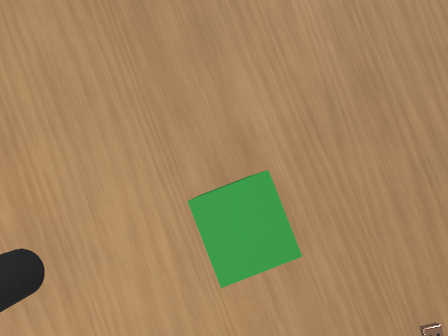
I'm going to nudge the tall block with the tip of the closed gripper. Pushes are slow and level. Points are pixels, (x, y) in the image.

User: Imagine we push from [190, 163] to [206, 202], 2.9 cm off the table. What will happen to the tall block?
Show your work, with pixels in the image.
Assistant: In the image, it goes mostly down.
The center of mass is at [238, 217].
The push's line passes left of the center of mass.
Pushing down, left of the center of mass, turns it counterclockwise.
Answer: It slides, and turns counterclockwise by about 15° (seen from above).
